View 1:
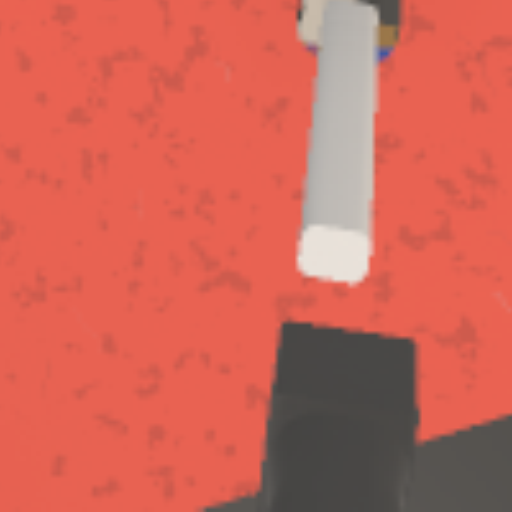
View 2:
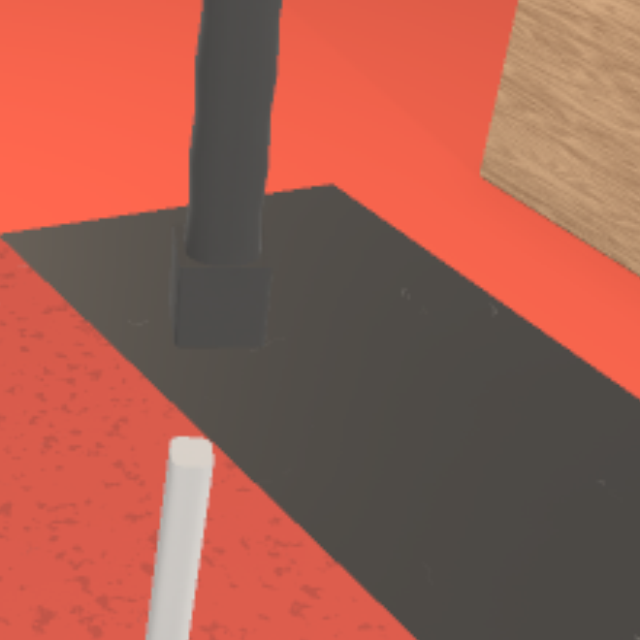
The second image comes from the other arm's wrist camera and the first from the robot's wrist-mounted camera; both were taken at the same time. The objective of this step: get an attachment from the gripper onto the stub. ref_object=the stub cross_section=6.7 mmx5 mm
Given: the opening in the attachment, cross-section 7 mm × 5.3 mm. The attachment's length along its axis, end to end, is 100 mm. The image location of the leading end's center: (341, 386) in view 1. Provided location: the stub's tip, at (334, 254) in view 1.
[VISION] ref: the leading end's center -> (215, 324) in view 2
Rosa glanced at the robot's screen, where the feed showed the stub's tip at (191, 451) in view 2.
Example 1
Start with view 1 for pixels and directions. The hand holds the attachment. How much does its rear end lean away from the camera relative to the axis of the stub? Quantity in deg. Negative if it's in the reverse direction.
-3
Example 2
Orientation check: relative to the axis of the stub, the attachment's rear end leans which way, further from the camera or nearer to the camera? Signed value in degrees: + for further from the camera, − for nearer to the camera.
-3
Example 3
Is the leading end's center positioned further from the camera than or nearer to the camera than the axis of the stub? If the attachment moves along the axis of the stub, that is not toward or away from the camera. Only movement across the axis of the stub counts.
further
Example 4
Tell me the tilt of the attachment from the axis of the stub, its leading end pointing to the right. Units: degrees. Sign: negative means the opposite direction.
0
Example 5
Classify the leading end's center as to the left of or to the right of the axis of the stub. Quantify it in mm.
1 mm right
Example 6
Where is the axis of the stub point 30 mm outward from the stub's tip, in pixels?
(317, 504)
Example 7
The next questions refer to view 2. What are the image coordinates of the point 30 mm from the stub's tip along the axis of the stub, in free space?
(224, 211)
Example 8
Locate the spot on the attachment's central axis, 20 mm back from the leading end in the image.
(229, 153)
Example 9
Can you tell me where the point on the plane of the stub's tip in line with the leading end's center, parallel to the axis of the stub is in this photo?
(199, 446)
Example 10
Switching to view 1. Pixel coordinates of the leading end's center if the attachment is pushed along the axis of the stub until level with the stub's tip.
(347, 266)
